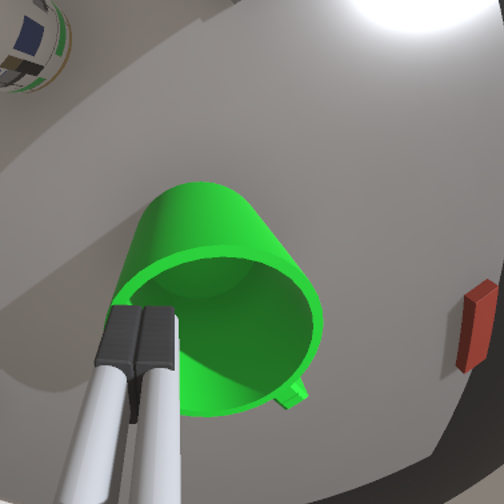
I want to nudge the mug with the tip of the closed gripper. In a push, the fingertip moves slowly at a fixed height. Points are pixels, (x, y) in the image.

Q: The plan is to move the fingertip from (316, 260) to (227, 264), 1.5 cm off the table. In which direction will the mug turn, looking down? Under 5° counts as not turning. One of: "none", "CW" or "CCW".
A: none
